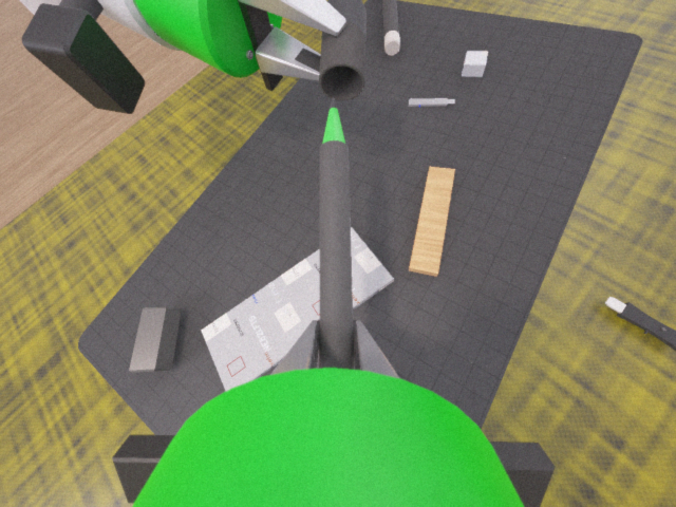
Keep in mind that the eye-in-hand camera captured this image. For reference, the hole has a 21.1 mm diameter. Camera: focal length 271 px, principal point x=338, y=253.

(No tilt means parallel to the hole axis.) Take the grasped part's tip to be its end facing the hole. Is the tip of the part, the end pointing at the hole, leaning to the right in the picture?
No
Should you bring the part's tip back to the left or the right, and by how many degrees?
The right, 3°
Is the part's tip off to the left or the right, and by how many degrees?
The left, 3°
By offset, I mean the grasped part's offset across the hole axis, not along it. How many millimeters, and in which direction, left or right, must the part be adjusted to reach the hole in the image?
4 mm, right
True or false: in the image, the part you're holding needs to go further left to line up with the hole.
False
